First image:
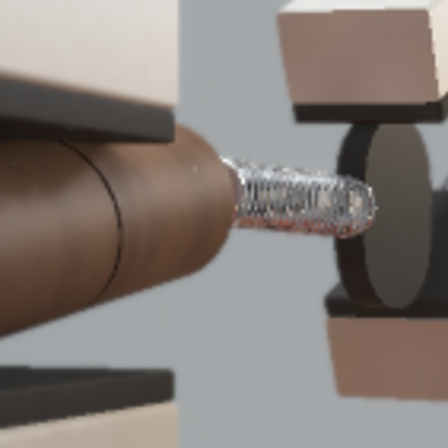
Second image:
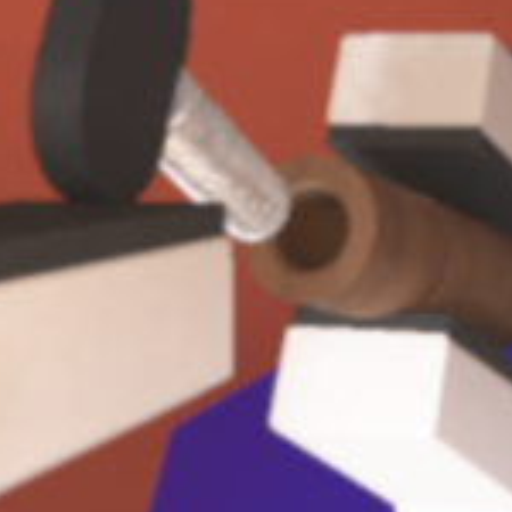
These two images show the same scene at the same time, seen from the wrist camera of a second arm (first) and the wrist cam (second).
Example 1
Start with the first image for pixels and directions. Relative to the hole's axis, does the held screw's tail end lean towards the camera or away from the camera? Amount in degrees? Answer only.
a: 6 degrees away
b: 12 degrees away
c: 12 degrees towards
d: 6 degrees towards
d
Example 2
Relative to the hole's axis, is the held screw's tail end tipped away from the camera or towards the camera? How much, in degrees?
Towards, 6 degrees
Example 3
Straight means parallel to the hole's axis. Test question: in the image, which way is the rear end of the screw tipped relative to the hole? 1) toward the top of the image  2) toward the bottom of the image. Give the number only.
2
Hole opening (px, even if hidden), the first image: (160, 200)
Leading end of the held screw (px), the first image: (213, 190)
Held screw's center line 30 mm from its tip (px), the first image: (388, 212)
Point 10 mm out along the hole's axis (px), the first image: (219, 186)
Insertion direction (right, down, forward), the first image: [-0.28, 0.15, -0.95]
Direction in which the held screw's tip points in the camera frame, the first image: [-0.42, -0.03, -0.91]
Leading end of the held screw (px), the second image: (255, 206)
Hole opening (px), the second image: (308, 227)
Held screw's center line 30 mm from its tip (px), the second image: (109, 50)
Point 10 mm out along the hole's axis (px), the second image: (251, 208)
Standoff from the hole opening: 9.2 mm
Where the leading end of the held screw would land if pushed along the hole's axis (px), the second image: (306, 224)
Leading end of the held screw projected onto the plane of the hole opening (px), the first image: (159, 203)
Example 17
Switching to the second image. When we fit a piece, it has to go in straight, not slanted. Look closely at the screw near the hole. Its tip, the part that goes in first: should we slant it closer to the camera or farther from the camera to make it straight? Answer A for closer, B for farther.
A
